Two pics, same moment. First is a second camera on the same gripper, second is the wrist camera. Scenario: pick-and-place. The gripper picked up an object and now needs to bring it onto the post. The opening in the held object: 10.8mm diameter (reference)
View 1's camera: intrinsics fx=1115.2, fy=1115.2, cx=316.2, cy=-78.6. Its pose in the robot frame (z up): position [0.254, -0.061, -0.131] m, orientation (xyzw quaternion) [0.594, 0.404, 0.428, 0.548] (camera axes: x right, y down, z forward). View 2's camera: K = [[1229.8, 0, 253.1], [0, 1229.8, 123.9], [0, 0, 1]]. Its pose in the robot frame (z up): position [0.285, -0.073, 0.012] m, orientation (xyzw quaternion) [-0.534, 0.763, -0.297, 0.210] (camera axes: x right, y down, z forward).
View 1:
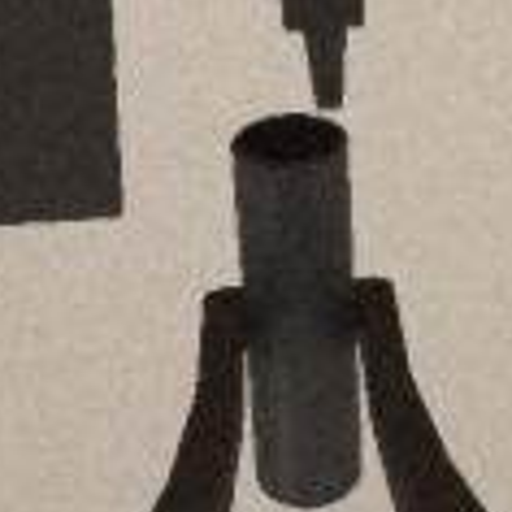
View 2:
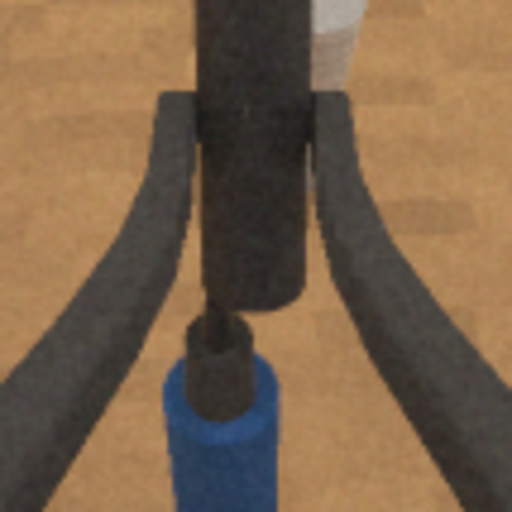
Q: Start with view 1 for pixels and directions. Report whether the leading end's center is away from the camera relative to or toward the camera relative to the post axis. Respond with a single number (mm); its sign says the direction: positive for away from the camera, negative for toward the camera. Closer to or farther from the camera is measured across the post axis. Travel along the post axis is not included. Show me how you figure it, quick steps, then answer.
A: View 1: leading end at (289, 137), post at (329, 108)
View 2: leading end at (253, 282), post at (216, 299)
Let g be the gap along the axis, d the offset away from view 1's camera, and s the offset to the right in view 1
s ≈ -4.6 mm
In view 1 it looks 2.8 mm out along the axis: 0.99 g - 0.13 d = 2.8
In view 2 it looks 1.8 mm out along the axis: 0.57 g + 0.82 d + 0.03 s = 1.8
Solving: g = 2.9 mm, d = 0.4 mm
So: +0.4
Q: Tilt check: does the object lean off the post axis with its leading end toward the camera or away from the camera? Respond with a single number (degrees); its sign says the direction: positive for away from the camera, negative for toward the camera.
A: -18
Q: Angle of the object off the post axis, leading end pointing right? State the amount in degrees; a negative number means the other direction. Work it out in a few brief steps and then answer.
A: Leading end at (289, 137)
30 mm back along its center line: (303, 374)
If it were straight, that would be at (307, 419)
The difference has a component of 2.6 px left
At about 9.0 px/mm, that's 2.6 / 9.0 = 0.3 mm
Its back end leans asin(0.3 / 30) = 1° that way, so its leading end points right
So: +1
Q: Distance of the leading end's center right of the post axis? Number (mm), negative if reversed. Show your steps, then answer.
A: Leading end at (289, 137), post at (329, 108)
Gap along the axis ≈ 2.9 mm
Pushed straight on, it lands at (287, 111)
Its miss has a component of 42.3 px left
Scale that way ≈ 9.27 px/mm
Offset = 42.3 / 9.27 = 4.6 mm
So: -4.6
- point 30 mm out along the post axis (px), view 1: (348, 390)
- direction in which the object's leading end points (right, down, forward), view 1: [-0.05, -0.96, -0.27]
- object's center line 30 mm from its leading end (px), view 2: (253, 62)
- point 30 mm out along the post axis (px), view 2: (209, 135)
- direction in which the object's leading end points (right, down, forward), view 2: [0.00, 0.87, 0.50]
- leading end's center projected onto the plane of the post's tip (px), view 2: (253, 295)
